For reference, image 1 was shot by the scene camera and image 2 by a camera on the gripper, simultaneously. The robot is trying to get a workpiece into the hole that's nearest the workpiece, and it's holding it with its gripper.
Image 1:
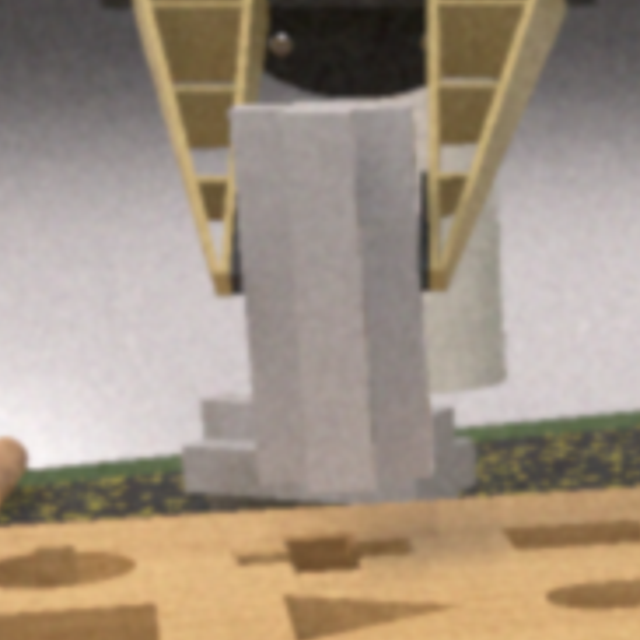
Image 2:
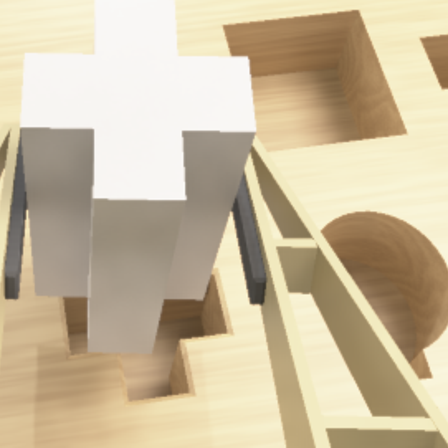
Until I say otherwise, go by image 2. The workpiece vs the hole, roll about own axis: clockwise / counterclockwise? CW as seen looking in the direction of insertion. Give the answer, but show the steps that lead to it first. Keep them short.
Across its tip, its midline runs from (36, 265) to (201, 269)
Matched to the hole, that would run from (37, 278) to (199, 256)
So it's rolled about 9° clockwise
=> Clockwise

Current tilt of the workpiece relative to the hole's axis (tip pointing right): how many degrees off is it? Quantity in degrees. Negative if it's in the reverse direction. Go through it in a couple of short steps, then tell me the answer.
Tip at (118, 267)
50 mm back along its center line: (130, 152)
If it were straight, that would be at (130, 152)
The difference has a component of 0.0 px left
At about 6.31 px/mm, that's 0.0 / 6.31 = 0.0 mm
Its top leans asin(0.0 / 50) = 0° that way
=> 0

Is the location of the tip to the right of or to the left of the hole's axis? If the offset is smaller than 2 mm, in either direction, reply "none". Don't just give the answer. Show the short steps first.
Tip at (118, 267), hole at (144, 312)
Gap along the axis ≈ 16.0 mm
Pushed straight in, it lands at (116, 294)
Its miss has a component of 30.8 px left
Scale that way ≈ 4.74 px/mm
Offset = 30.8 / 4.74 = 6.5 mm
=> Left

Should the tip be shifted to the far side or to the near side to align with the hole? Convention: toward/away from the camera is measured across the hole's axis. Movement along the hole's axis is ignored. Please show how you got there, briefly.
Image 2: tip at (118, 267), hole at (144, 312)
Image 1: tip at (347, 474), hole at (323, 551)
Let g be the gap along the axis, d the offset away from image 2's camera, and s the offset to the right in image 2
s ≈ -6.5 mm
In image 2 it looks 7.2 mm out along the axis: 0.31 g + 0.95 d + 0.05 s = 7.2
In image 1 it looks 14.7 mm out along the axis: 0.98 g - 0.22 d + 0.05 s = 14.7
Solving: g = 15.9 mm, d = 2.7 mm
=> Near side
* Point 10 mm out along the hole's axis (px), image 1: (319, 502)
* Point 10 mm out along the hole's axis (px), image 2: (147, 296)
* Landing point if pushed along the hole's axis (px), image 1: (352, 555)

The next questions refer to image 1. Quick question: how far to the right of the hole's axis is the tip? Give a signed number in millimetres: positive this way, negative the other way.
5.7

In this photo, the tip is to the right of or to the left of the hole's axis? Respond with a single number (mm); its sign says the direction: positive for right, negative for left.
5.7
